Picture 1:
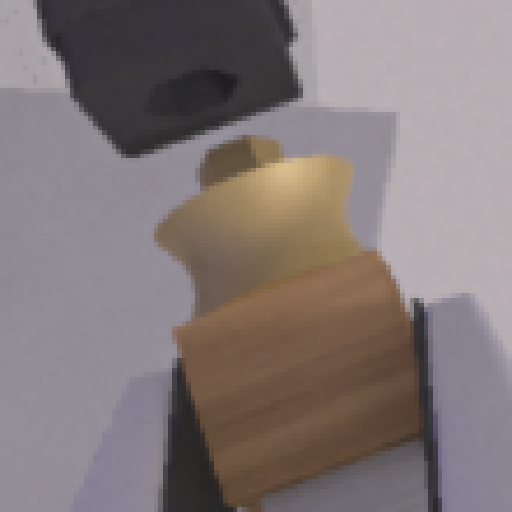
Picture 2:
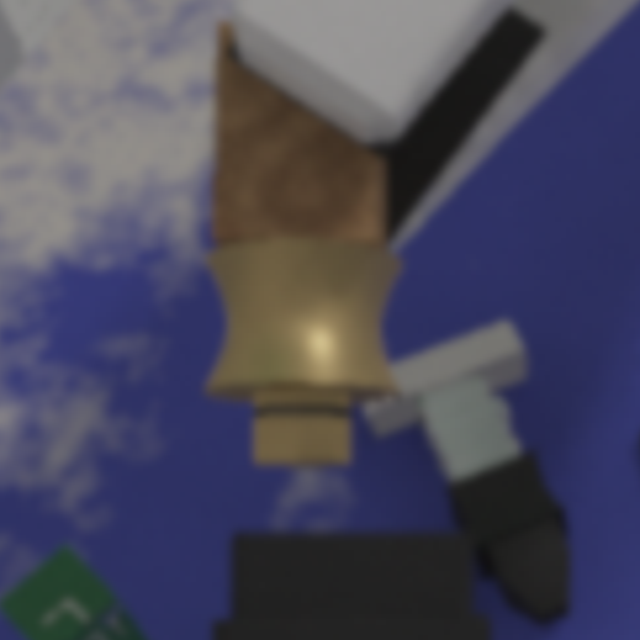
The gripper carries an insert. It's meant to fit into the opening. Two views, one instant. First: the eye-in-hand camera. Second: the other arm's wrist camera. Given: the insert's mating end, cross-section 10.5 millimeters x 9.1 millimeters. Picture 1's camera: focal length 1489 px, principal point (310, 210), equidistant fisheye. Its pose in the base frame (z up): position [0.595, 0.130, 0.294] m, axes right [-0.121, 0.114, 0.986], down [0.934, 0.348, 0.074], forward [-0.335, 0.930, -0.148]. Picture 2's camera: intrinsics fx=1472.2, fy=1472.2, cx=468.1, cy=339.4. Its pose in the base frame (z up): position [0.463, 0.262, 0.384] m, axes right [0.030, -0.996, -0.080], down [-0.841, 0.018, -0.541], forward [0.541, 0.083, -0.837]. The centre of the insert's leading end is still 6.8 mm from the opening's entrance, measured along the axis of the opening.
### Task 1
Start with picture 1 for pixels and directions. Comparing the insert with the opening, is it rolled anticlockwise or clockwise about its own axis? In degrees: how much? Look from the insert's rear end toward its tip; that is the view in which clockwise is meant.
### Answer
anticlockwise, 1°
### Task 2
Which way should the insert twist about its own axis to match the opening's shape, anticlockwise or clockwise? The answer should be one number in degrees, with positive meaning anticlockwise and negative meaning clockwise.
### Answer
-1
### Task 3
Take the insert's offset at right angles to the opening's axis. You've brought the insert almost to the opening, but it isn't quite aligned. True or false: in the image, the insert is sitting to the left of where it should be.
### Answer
False
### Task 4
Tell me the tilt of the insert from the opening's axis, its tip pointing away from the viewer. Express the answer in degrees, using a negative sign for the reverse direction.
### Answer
0
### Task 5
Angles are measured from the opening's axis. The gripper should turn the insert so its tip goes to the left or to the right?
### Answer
So the tip goes to the right.
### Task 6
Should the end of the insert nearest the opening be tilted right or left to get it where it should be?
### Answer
right
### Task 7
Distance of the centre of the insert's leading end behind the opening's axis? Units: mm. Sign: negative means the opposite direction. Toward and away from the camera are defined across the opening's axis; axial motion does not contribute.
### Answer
5.2
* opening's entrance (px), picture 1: (191, 94)
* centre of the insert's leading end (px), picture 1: (236, 155)
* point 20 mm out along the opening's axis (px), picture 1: (235, 246)
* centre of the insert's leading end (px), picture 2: (302, 465)
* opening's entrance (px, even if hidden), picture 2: (361, 535)
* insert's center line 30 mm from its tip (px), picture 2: (307, 165)
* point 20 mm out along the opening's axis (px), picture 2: (363, 335)
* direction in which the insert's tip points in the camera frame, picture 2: [0.00, 0.99, -0.13]
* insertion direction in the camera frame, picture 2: [0.00, 0.99, -0.16]
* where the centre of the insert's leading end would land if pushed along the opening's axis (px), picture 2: (301, 534)
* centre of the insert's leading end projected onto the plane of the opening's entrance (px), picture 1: (222, 106)
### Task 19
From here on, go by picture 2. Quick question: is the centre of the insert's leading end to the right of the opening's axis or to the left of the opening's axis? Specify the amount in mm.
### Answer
left, 5.8 mm
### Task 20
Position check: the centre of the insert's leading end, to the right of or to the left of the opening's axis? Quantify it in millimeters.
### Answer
left, 5.8 mm
